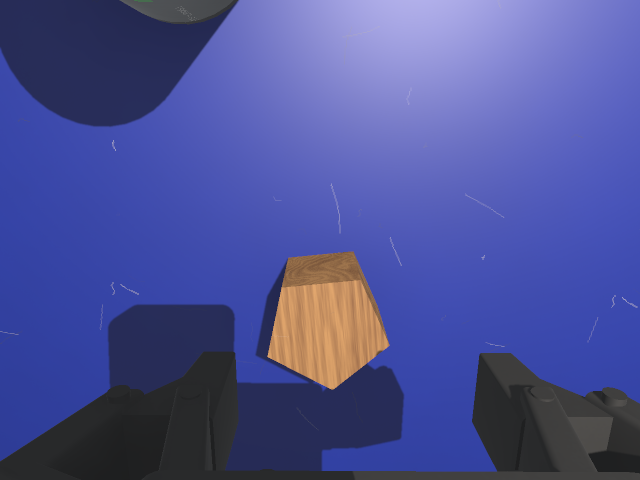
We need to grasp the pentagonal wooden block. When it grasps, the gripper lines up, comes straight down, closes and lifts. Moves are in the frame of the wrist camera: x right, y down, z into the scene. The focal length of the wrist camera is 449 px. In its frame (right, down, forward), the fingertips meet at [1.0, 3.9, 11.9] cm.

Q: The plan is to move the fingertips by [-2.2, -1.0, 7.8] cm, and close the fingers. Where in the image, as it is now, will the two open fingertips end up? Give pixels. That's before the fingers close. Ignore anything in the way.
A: [220, 306] and [364, 307]

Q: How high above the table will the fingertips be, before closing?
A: 3.6 cm

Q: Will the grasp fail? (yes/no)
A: yes

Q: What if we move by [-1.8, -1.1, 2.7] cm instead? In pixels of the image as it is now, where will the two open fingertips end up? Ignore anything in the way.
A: [195, 326] and [390, 327]

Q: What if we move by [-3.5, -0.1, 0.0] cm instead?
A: [104, 385] and [342, 386]
